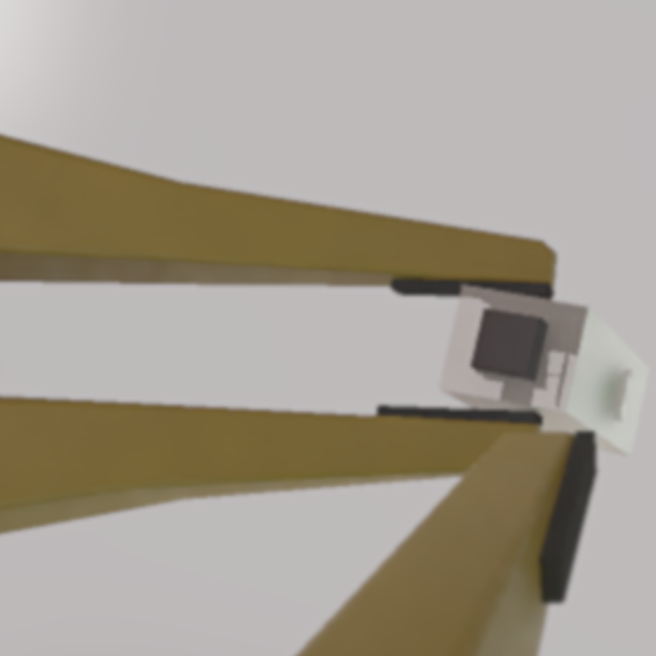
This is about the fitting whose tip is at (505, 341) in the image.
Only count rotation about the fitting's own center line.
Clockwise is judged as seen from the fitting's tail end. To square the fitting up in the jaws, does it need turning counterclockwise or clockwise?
Clockwise
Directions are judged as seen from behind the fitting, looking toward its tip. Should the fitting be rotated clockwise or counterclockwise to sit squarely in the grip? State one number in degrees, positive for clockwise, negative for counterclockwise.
7.7
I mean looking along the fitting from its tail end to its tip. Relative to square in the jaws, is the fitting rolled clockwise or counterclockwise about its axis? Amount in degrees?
Counterclockwise, 7.7°
